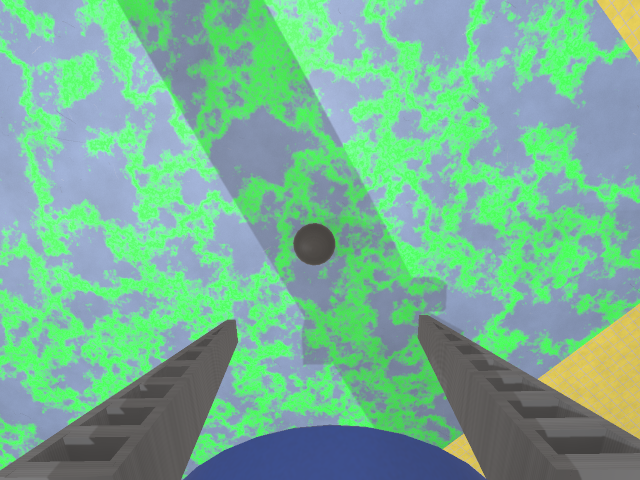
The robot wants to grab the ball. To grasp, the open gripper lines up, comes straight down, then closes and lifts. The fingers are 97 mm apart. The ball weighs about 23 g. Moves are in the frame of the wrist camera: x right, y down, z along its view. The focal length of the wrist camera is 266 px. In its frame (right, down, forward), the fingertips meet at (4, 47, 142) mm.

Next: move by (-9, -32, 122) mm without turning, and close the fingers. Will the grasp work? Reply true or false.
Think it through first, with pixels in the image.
Open fingertips: (266, 256) and (363, 254)
Their height above the table: 24 mm
Way in: clear.
The fingers overlap it by 17 mm from their tips.
Width at the pads: 39 mm
Once gripped, the pads press on it about 15° from head-on.
Weight: about 23 g
Center of mass: (314, 244), 11 mm horizontally from the middle of where it's gripped
The pads can hold that.
Answer: true
